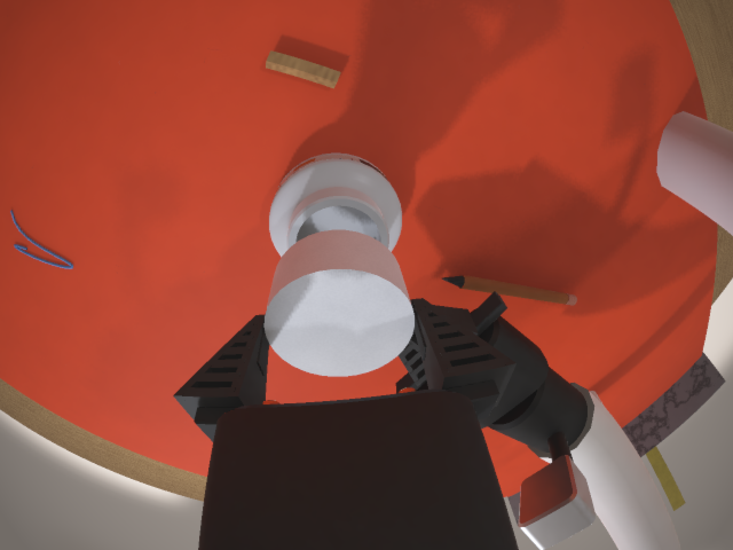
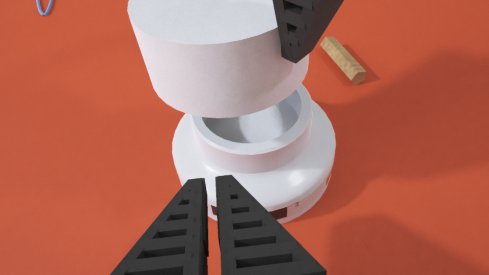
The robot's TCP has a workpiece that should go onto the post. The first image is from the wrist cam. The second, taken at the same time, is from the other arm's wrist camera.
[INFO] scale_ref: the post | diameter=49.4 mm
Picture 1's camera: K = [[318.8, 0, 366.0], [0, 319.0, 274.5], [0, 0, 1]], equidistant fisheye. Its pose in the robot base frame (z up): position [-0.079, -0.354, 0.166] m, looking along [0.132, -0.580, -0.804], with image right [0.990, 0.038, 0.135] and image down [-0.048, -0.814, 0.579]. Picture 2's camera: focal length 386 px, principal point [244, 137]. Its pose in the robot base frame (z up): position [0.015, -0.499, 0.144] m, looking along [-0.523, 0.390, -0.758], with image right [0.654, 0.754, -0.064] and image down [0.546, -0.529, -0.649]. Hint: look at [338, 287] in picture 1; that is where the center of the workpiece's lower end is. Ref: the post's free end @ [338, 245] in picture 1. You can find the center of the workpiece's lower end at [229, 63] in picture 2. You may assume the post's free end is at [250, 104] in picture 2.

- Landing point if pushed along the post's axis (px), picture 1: [335, 257]
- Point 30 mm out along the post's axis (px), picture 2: [246, 41]
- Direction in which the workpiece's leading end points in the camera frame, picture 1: [-0.09, -0.58, 0.81]
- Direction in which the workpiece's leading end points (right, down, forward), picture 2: [0.09, 0.67, 0.74]
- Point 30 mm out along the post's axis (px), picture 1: [343, 283]
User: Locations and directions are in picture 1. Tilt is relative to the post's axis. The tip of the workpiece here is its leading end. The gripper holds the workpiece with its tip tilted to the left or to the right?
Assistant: The tip is tilted to the right.
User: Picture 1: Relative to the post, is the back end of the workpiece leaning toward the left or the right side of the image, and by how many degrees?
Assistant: Toward the left side, 2.4 degrees
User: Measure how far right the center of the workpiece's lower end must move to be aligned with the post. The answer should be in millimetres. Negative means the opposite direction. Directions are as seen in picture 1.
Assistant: 2.4
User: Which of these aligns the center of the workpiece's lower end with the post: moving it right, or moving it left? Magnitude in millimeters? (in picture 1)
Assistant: 2.4 mm right
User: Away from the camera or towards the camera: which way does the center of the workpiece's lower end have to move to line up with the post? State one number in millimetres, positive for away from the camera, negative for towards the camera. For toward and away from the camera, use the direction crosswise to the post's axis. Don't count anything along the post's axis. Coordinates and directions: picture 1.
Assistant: -6.5
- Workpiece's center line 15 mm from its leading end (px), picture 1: [338, 310]
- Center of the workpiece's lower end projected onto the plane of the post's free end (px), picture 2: [234, 110]
